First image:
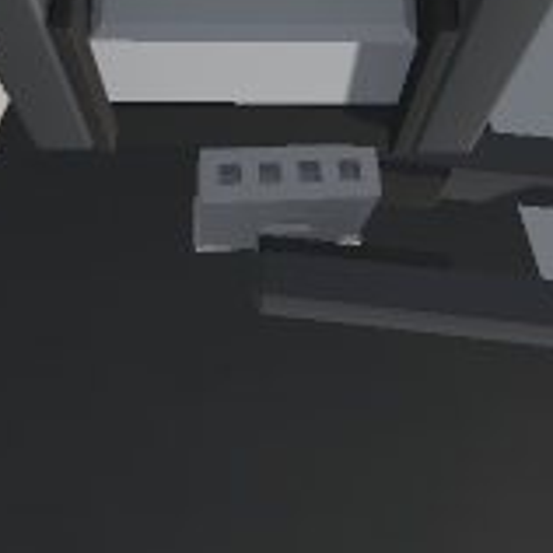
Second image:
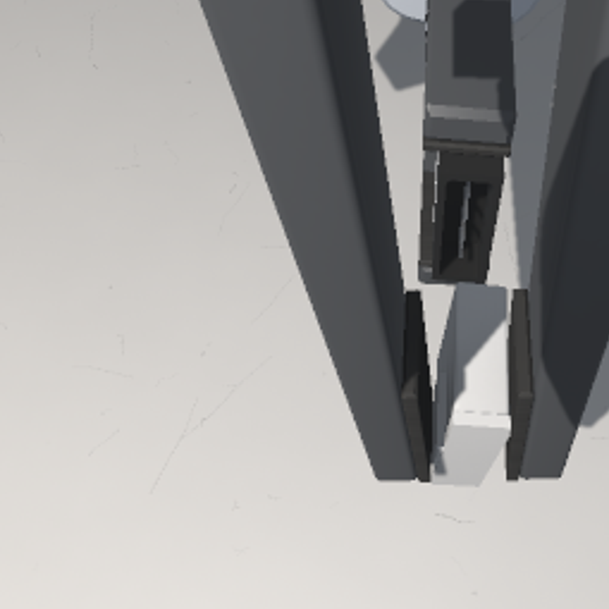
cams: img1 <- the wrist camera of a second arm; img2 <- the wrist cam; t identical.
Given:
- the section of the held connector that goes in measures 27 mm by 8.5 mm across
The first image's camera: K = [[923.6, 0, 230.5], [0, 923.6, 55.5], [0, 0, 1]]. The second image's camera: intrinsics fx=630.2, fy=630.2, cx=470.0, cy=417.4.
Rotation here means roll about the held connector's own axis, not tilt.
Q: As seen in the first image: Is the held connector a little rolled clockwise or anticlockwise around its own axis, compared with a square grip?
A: anticlockwise

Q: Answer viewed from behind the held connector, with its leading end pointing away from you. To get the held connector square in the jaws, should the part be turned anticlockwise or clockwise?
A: anticlockwise

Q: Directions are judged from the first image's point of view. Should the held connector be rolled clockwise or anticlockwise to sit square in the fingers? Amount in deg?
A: clockwise, 10°

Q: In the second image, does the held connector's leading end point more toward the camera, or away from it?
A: away
